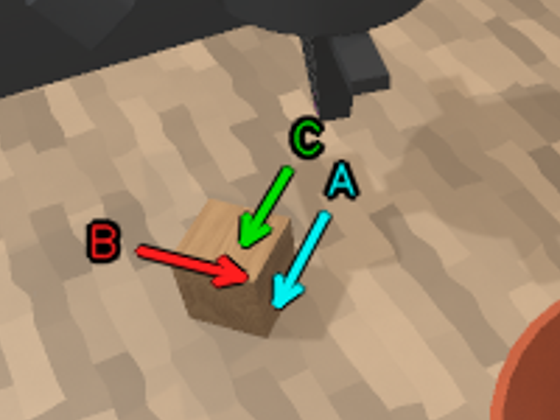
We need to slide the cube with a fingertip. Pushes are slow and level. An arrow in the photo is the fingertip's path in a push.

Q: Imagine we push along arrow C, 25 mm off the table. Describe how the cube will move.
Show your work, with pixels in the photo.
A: The push goes from (287, 170) to (245, 242).
In the photo, it goes mostly down.
The center of mass is at (238, 269). Projected to the push's height, it's at (235, 256).
The push's line passes through the center of mass.
Pushing down, through the center of mass, slides it with almost no turn.
Answer: It slides along with almost no turn.
